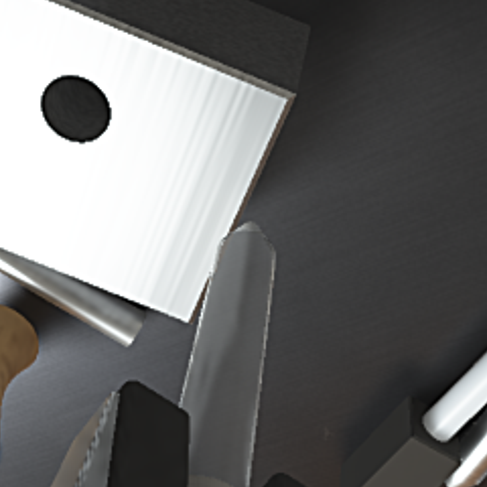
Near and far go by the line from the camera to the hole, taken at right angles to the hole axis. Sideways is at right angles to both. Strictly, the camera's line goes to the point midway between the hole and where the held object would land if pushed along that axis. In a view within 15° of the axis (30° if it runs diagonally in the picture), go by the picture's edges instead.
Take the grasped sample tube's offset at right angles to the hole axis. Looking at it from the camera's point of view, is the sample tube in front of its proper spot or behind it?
behind

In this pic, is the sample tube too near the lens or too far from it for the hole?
Too far

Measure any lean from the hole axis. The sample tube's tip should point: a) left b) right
b

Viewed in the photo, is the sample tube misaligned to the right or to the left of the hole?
Right

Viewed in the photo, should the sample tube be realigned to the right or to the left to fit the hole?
Left

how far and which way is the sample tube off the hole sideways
29.7 mm right
